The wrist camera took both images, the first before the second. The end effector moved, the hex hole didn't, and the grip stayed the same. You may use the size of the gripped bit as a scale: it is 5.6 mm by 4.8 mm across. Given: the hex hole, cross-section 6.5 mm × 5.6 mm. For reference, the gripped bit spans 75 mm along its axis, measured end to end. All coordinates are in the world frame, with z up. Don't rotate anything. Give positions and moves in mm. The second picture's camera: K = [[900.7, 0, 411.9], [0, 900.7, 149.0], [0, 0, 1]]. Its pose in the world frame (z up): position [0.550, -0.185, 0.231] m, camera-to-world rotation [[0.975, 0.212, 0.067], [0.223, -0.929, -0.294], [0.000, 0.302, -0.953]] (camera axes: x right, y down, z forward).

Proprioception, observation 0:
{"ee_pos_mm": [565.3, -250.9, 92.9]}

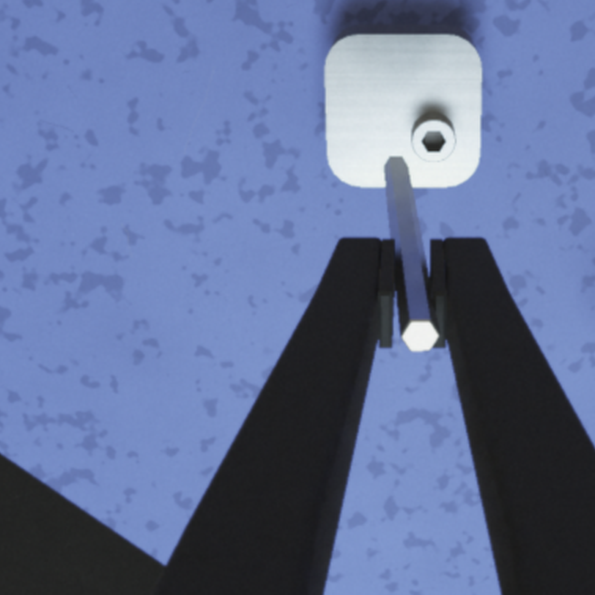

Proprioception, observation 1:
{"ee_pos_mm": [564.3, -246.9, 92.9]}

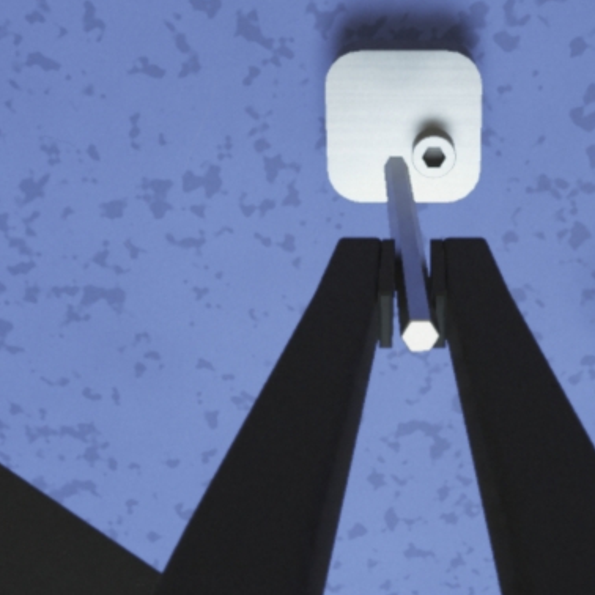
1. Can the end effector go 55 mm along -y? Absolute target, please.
[564.3, -301.9, 92.9]
